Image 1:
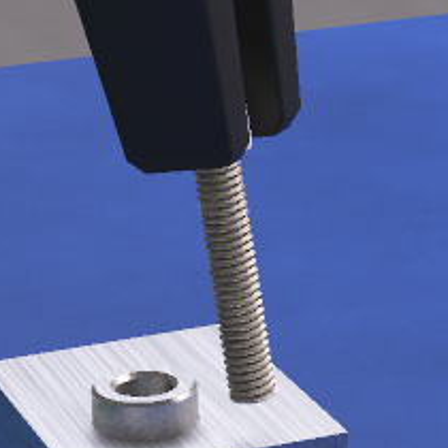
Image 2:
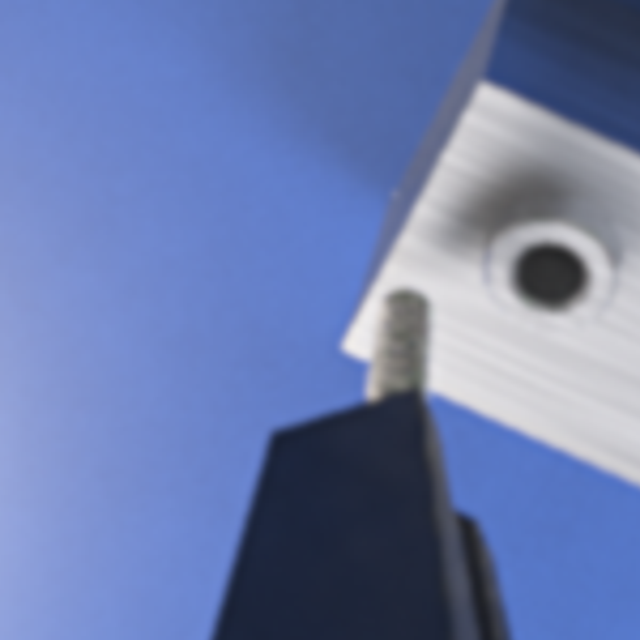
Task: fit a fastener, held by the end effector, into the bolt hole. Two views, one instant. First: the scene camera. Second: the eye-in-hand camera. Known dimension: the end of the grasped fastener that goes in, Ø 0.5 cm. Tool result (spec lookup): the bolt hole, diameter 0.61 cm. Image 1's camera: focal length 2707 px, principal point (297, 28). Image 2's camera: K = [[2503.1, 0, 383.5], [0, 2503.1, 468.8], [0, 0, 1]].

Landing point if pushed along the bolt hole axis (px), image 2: (406, 309)
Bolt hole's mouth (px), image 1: (144, 383)
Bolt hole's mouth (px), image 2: (549, 277)
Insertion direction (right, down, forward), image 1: [0.03, 0.97, 0.25]
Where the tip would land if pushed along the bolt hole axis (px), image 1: (253, 400)

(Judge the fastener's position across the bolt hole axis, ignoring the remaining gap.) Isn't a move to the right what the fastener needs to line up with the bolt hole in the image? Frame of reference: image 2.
Yes

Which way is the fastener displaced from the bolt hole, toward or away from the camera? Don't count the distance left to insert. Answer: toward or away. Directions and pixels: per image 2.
away

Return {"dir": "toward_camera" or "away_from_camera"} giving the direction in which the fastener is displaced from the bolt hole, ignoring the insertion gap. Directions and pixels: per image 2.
{"dir": "away_from_camera"}

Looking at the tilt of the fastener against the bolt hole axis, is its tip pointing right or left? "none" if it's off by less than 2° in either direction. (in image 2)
Left

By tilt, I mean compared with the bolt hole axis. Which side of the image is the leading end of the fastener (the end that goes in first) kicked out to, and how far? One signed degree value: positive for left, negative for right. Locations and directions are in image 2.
6°
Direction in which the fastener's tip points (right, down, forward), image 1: [0.15, 0.97, 0.21]
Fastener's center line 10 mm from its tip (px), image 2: (400, 373)
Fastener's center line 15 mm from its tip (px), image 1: (231, 257)

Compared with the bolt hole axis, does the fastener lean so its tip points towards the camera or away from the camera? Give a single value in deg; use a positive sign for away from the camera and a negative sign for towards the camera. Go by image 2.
4

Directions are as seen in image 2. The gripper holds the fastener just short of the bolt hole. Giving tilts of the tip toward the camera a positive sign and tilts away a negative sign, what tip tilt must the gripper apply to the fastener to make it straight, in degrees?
+4°
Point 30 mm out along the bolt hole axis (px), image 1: (132, 107)
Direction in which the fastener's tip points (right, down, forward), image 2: [0.05, -0.54, 0.84]
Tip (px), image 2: (405, 311)
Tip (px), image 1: (253, 396)

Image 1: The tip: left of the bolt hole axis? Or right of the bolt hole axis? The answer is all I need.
Right

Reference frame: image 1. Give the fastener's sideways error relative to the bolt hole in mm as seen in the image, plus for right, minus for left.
+11.2 mm
